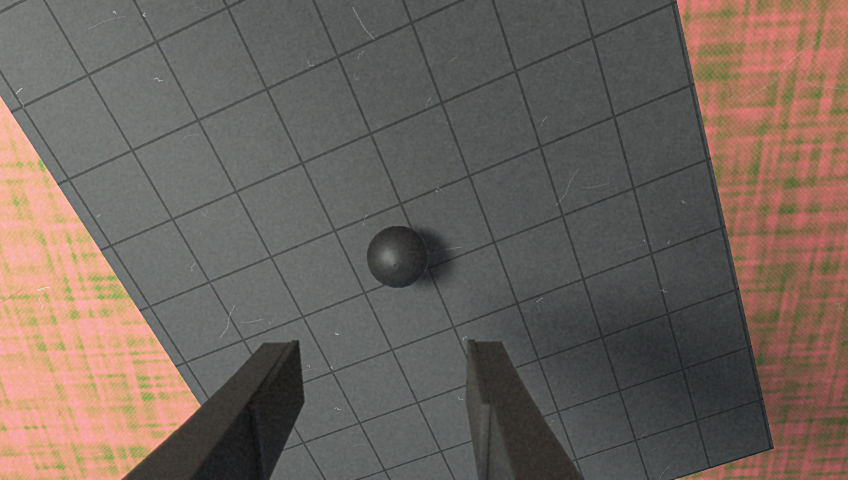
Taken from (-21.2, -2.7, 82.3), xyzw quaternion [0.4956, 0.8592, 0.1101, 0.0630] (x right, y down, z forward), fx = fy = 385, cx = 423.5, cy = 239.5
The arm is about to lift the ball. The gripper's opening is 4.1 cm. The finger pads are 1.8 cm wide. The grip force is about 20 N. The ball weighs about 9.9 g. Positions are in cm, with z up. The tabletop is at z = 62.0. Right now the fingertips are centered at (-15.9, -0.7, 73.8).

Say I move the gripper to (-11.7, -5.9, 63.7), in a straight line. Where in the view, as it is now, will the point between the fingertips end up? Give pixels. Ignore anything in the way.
(276, 273)

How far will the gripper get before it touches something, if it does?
All the way

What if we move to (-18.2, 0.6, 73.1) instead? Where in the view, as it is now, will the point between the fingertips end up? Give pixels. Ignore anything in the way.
(475, 308)

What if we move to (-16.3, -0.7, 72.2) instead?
(396, 326)
